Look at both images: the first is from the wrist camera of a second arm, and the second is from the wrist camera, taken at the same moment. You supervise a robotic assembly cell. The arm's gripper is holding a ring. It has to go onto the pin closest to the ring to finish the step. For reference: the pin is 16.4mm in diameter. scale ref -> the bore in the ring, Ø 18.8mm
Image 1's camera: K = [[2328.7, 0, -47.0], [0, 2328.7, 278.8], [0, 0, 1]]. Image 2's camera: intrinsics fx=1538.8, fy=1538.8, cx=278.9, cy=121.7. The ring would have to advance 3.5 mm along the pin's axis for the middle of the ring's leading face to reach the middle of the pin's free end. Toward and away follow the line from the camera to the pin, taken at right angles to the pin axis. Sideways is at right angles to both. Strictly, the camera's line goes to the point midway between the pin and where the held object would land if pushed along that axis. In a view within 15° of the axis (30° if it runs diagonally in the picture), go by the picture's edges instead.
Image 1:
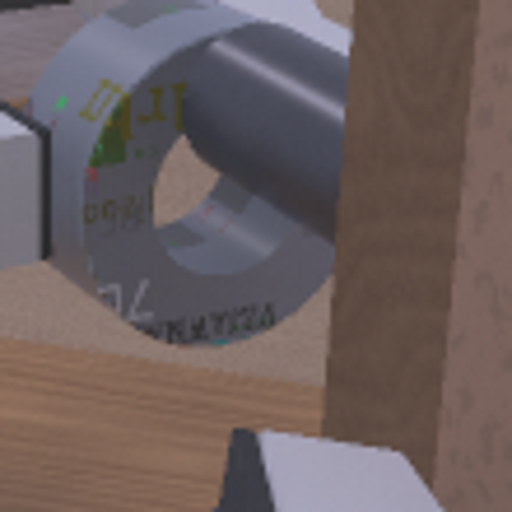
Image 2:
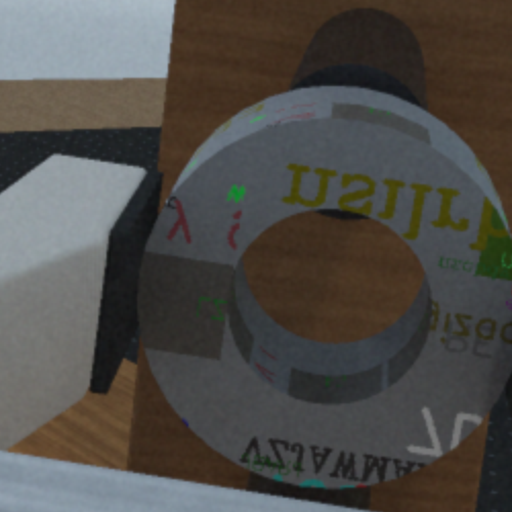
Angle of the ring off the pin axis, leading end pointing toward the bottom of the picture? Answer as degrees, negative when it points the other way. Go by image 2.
-1

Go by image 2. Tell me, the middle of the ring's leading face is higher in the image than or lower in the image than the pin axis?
lower

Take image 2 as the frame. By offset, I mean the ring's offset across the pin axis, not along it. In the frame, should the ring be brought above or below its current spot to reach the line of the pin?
Above

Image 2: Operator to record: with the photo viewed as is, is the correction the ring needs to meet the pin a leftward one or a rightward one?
Rightward

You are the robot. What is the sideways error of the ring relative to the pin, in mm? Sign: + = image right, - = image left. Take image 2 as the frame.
-1.4 mm
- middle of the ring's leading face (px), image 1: [231, 191]
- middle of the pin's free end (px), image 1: [252, 99]
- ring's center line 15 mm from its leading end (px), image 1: [163, 152]
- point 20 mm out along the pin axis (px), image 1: [163, 48]
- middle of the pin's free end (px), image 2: [350, 142]
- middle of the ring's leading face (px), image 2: [334, 256]
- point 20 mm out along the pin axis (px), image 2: [342, 185]
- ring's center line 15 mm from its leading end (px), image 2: [329, 302]
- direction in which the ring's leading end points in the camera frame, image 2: [0.06, -0.20, 0.98]
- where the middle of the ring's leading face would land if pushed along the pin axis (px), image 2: [335, 247]
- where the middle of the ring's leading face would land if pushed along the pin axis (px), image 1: [247, 202]
